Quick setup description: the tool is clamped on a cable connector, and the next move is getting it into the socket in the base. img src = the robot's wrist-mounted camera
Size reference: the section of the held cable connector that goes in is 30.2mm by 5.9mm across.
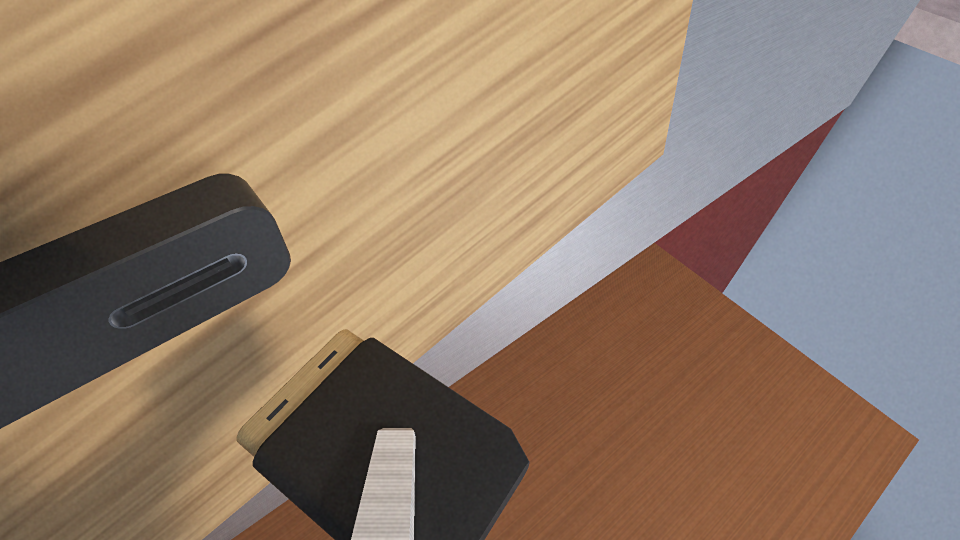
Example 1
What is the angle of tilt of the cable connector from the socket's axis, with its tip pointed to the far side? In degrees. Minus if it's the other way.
+1
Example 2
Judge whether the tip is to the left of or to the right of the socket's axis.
right
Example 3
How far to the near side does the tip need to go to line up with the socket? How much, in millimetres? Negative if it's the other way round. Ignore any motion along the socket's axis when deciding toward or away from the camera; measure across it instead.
-1.1
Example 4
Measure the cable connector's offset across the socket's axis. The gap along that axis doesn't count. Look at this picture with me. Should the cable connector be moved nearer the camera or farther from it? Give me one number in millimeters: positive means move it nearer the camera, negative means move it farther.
-1.1 mm
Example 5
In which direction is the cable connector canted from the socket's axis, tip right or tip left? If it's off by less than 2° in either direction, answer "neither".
left
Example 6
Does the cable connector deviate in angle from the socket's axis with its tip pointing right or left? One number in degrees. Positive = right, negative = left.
-16
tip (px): [296, 382]
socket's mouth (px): [181, 289]
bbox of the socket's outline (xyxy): [106, 251, 247, 330]
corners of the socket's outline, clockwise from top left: [106, 315], [238, 251], [247, 267], [121, 330]
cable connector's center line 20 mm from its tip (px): [368, 437]
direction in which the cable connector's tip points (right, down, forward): [-0.82, -0.45, 0.36]
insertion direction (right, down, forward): [-0.63, -0.61, 0.48]
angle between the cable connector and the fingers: 55°
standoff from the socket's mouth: 39.0 mm
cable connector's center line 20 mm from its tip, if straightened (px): [345, 459]
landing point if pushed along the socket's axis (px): [224, 266]
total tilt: 16°
